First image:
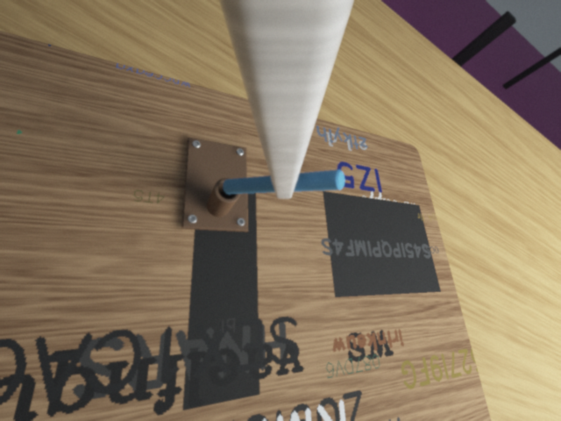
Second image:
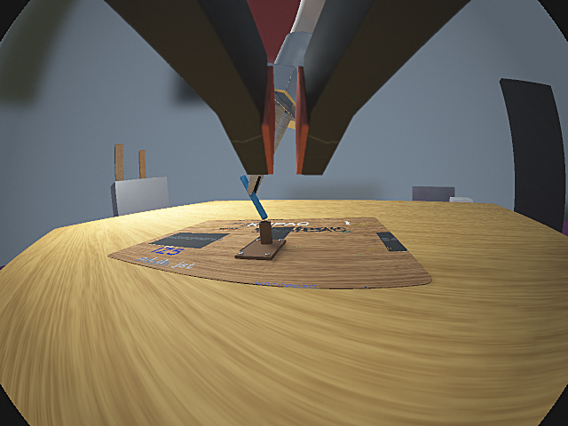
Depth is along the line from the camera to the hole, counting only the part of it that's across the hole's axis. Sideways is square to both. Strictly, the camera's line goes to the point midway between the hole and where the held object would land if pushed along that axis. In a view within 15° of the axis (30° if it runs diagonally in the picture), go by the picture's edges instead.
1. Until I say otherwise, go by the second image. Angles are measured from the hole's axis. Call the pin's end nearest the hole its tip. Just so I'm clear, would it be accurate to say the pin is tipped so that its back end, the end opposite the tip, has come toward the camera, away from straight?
No
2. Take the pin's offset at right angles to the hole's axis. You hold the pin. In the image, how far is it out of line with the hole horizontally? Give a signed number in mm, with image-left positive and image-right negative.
-0.9 mm
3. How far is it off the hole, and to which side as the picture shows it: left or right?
0.9 mm to the right
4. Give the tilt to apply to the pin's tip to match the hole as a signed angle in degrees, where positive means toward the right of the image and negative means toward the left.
-24°
